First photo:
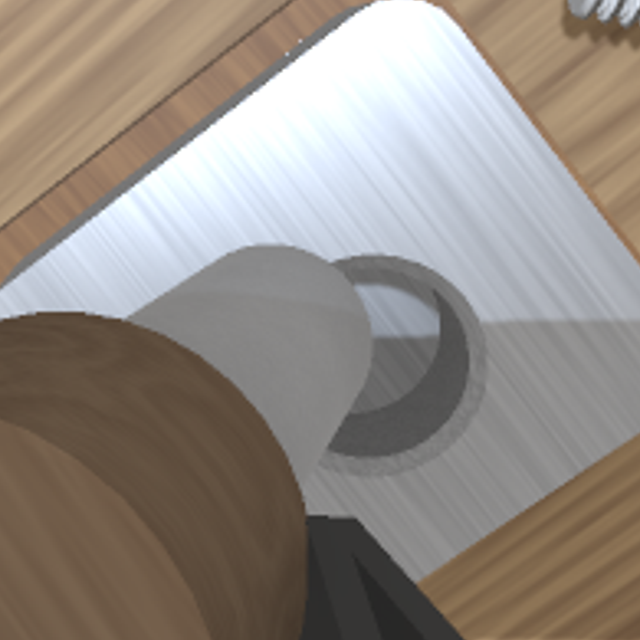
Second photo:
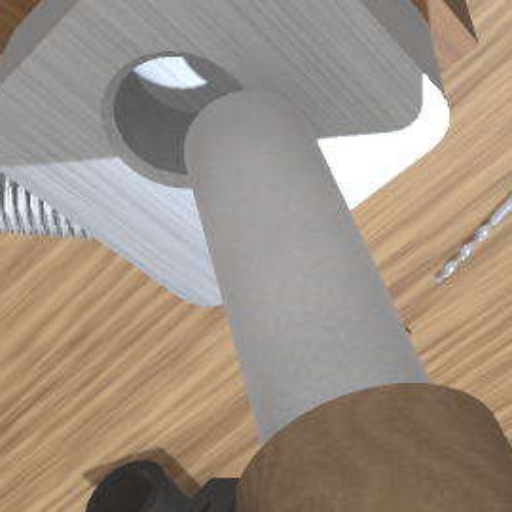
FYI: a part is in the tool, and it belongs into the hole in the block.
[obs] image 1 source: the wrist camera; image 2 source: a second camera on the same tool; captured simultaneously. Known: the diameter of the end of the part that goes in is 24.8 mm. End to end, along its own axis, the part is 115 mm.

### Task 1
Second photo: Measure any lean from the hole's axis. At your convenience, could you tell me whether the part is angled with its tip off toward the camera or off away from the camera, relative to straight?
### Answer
Away

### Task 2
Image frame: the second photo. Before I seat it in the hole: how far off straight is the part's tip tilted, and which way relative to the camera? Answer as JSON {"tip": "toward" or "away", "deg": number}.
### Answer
{"tip": "away", "deg": 3}

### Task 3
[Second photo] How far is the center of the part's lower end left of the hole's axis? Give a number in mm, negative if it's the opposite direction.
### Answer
-13

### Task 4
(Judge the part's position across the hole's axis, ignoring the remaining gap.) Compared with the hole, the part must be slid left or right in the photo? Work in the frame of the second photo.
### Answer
Left

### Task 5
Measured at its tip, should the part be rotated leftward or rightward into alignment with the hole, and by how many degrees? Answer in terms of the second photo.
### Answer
Rightward, 12°

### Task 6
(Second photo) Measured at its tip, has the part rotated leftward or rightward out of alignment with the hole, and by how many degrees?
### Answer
Leftward, 12°
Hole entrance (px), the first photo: (370, 367)
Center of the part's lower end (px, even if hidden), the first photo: (274, 339)
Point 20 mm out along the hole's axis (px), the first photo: (389, 404)
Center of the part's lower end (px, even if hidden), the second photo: (247, 145)
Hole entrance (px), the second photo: (180, 124)
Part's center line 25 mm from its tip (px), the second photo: (275, 219)
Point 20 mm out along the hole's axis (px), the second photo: (170, 184)
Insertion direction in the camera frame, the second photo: [-0.08, -0.72, 0.69]
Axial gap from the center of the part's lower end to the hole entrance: 2 mm
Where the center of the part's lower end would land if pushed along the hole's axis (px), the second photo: (248, 138)
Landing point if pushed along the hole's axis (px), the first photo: (273, 335)
